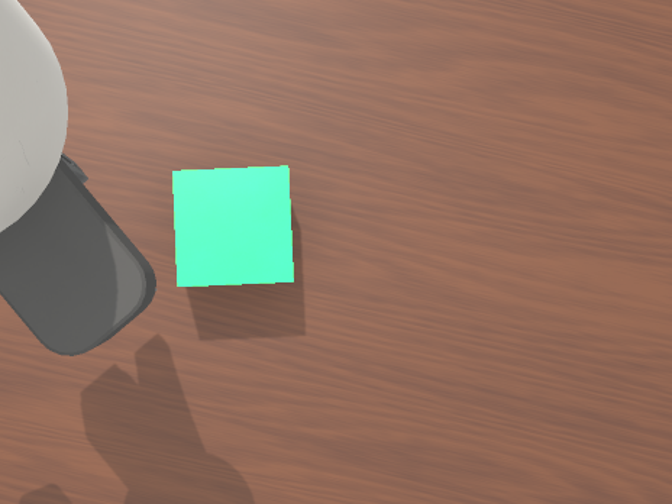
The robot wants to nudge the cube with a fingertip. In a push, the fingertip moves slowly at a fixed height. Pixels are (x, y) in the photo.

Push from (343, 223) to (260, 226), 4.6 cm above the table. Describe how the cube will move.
It slides along with almost no turn.
